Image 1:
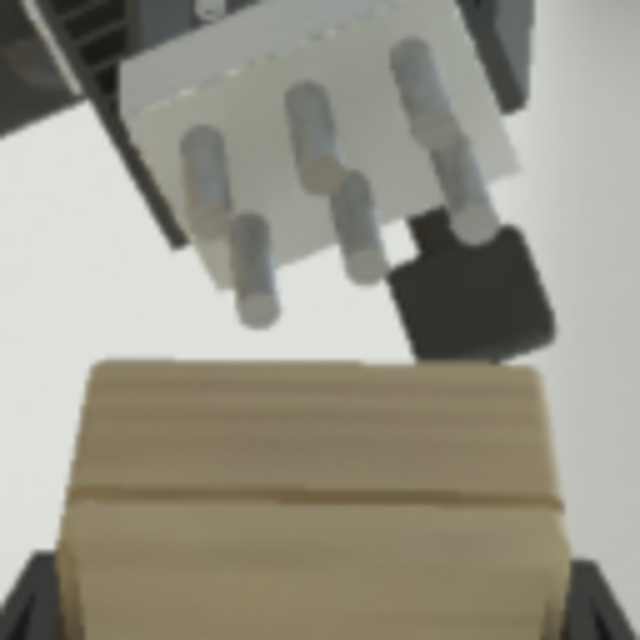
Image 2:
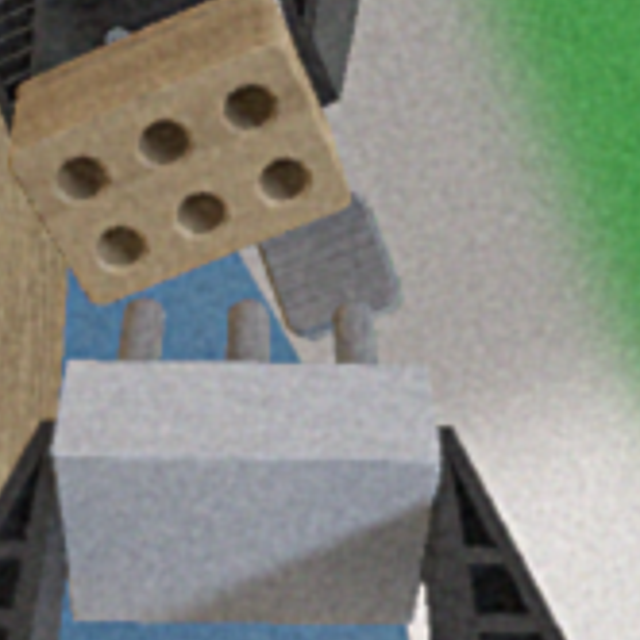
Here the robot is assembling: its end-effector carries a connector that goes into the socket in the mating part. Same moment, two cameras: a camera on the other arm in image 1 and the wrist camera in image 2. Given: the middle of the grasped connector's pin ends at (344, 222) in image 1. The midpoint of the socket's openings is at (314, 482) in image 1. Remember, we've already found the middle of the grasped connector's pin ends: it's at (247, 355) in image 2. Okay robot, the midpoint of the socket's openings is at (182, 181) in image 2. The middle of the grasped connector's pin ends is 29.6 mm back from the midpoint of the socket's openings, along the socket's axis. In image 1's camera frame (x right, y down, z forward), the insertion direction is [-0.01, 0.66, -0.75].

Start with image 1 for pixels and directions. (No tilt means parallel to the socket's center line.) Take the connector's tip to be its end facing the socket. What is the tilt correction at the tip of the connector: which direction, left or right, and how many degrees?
Left, 6°

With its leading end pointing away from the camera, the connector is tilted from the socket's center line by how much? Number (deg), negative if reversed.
0

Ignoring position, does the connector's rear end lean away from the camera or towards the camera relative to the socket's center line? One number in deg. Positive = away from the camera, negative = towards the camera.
0

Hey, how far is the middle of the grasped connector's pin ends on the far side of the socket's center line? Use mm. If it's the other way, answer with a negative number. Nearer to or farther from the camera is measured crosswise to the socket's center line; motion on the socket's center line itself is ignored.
-9

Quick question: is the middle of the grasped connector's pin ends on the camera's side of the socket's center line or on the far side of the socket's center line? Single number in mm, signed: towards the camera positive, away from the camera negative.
9

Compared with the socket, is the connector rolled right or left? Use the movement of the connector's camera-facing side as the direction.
left

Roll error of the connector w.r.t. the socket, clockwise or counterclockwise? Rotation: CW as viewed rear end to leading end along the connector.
clockwise

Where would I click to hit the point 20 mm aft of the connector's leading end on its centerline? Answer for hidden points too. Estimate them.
(324, 130)

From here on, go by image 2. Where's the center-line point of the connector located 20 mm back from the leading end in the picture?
(246, 472)

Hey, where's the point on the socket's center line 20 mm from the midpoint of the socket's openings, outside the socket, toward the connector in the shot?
(190, 260)

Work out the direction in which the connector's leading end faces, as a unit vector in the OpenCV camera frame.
[-0.02, -0.70, 0.72]

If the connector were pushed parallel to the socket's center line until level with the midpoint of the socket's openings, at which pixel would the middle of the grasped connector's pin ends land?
(228, 227)

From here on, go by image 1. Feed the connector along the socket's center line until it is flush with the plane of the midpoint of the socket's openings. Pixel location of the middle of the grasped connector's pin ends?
(346, 399)

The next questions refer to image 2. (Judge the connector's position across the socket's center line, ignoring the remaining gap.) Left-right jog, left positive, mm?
5 mm

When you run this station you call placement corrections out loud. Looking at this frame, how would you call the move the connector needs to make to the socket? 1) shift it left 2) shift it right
1
